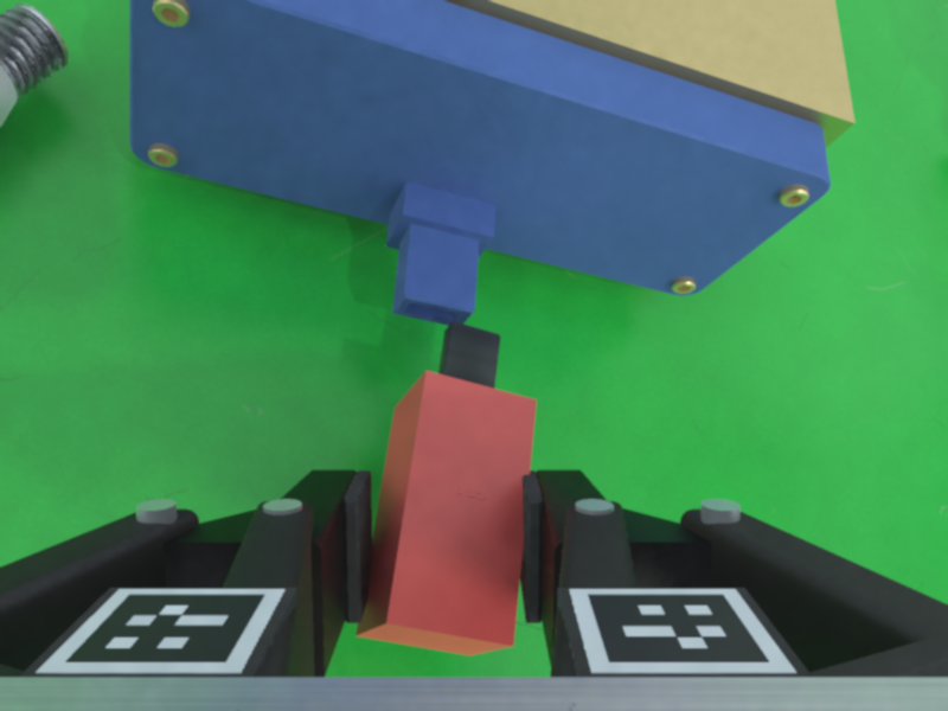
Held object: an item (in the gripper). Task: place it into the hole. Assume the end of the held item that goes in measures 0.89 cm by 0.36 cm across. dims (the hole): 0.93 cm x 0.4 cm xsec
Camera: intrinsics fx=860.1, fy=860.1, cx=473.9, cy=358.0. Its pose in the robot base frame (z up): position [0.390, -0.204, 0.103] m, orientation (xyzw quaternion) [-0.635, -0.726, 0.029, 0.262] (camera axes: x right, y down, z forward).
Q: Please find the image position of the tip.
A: (472, 331)
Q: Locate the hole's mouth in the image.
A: (433, 313)
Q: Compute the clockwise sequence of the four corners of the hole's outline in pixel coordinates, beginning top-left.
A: (409, 302), (463, 314), (455, 324), (403, 312)
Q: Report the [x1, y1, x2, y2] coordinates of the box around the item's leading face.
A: [445, 320, 500, 342]
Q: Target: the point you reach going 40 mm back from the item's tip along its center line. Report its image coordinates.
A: (440, 571)
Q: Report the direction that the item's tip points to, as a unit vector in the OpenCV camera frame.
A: [0.12, -0.89, 0.44]
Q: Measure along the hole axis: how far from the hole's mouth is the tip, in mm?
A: 2.9 mm
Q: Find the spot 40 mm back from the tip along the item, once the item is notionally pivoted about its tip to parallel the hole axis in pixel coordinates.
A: (457, 574)
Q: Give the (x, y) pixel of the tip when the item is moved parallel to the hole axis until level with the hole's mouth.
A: (473, 316)
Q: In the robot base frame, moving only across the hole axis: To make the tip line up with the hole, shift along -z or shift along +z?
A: -z
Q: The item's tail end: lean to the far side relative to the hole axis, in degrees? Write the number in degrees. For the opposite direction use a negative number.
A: -1
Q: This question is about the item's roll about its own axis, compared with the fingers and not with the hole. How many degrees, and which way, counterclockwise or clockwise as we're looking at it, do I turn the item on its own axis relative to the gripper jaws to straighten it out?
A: 21 degrees counterclockwise
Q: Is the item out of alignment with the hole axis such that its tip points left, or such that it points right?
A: right
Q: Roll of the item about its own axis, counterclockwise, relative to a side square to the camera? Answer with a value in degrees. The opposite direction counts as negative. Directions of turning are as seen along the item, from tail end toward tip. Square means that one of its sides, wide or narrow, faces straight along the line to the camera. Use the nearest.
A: -17
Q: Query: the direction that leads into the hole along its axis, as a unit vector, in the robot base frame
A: [-1.00, 0.00, 0.00]
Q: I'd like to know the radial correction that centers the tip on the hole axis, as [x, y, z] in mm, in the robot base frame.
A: [0.0, -6.6, -2.1]
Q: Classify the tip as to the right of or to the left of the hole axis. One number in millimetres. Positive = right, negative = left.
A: 6.9
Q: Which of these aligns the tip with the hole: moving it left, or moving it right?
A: left
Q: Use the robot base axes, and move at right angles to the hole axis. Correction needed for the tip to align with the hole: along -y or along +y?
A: -y
